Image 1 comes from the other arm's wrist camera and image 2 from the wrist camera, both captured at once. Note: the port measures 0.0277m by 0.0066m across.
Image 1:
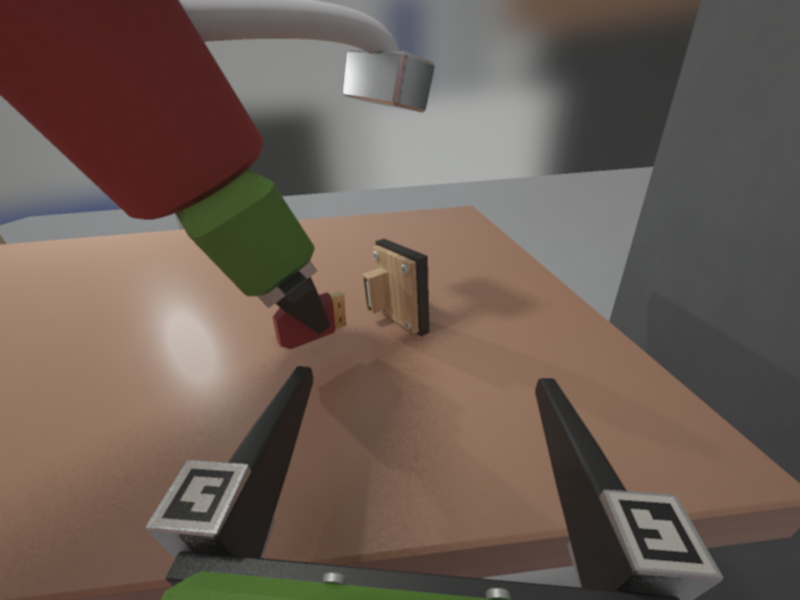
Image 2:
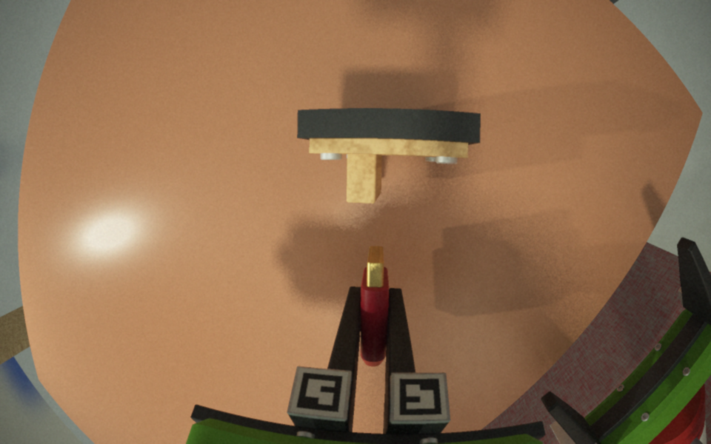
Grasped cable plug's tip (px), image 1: (343, 308)
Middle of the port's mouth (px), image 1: (367, 294)
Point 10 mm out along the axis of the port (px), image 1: (356, 299)
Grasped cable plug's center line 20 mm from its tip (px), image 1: (317, 317)
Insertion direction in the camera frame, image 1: [0.80, -0.33, 0.50]
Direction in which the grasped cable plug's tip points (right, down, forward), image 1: [0.79, -0.29, 0.54]
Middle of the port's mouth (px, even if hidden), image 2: (365, 197)
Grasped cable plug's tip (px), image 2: (376, 253)
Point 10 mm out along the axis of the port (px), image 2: (365, 221)
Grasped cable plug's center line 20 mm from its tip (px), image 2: (375, 298)
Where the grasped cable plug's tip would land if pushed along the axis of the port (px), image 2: (377, 197)
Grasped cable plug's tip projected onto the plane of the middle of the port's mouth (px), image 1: (371, 297)

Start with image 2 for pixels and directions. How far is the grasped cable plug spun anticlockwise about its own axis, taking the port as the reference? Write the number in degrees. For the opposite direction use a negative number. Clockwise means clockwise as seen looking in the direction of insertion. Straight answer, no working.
-4

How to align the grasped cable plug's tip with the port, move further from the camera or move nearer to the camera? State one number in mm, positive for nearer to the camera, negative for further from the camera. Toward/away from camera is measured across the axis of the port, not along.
0

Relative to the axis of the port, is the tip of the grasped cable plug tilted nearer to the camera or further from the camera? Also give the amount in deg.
Further, 3°

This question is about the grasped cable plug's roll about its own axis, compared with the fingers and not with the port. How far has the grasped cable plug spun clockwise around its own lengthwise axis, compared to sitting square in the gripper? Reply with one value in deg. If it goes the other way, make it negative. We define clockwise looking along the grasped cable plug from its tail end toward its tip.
0

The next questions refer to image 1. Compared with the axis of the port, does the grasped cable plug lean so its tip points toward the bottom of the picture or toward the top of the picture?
Down

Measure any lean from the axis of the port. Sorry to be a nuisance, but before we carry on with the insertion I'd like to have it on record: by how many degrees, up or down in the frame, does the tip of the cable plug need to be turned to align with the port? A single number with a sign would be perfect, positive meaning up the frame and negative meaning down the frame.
+2°
